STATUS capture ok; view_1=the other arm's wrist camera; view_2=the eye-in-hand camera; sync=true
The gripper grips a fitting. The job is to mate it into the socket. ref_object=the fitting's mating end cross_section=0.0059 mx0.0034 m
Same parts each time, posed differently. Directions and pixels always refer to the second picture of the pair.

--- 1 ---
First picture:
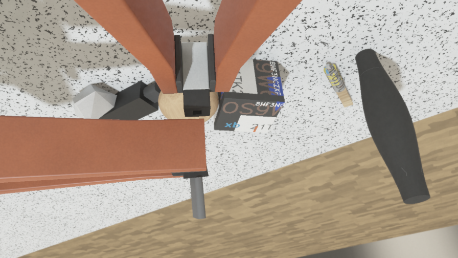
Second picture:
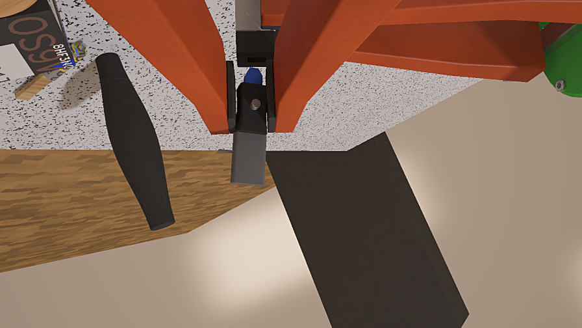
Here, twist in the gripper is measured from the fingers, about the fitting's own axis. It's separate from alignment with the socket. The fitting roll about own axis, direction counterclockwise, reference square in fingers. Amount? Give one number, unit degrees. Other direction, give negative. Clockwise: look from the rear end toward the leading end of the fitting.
-14.0
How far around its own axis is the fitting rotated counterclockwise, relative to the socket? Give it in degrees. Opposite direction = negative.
-14.1
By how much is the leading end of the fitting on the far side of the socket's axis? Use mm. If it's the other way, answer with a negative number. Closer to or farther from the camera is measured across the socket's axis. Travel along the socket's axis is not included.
-2.8

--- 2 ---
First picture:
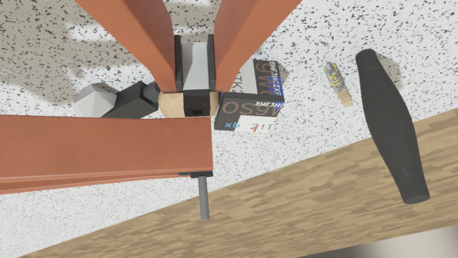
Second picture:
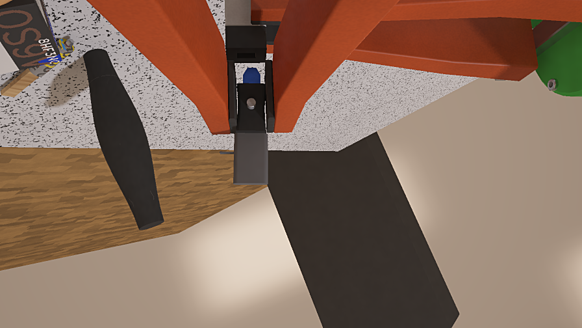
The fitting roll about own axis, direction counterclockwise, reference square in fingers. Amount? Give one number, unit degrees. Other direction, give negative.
0.0
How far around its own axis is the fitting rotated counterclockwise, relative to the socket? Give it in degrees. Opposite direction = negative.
1.0
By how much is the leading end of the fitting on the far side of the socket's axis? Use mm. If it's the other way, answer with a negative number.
0.1
